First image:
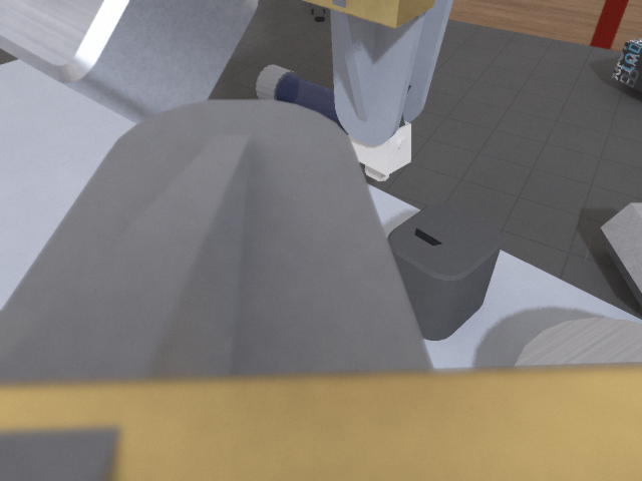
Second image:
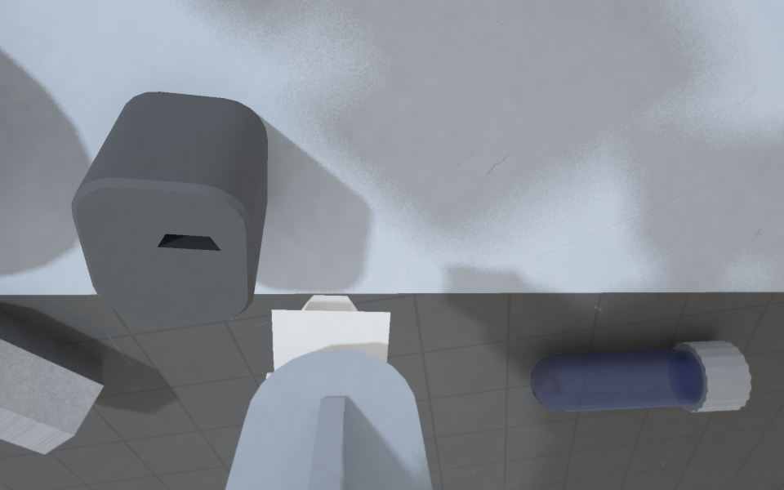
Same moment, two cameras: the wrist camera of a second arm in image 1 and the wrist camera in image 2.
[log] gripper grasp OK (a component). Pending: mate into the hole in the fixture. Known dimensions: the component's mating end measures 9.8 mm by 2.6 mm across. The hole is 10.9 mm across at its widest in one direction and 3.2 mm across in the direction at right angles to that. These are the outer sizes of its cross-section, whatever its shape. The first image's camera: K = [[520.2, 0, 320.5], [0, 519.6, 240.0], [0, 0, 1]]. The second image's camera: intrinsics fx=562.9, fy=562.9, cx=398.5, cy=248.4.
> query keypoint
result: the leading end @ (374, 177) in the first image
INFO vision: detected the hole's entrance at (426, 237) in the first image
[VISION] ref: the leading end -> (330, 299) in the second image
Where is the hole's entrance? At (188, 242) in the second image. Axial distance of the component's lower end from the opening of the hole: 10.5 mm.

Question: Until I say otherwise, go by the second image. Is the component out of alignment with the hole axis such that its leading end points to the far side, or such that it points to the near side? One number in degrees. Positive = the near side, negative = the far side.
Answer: 3.4
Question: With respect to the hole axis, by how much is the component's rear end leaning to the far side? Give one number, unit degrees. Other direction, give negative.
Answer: 3.4
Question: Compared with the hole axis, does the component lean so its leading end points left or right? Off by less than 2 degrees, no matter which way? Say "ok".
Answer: ok
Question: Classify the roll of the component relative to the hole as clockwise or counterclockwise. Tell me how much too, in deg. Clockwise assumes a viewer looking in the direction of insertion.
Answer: 1.6 degrees counterclockwise
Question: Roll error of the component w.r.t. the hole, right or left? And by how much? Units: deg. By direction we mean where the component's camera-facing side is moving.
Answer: 1.6 degrees left
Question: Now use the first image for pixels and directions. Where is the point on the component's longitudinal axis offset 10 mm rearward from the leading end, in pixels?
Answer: (378, 150)
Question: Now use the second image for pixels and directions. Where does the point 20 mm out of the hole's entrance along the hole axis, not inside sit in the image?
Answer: (162, 331)
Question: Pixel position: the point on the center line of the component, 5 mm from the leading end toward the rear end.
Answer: (330, 323)
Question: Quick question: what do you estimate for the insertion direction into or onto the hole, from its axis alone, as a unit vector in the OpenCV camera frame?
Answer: [-0.08, -0.68, 0.73]
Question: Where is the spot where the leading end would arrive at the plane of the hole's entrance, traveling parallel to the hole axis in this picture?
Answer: (330, 257)
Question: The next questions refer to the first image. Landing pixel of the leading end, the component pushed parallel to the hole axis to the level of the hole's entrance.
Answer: (372, 201)
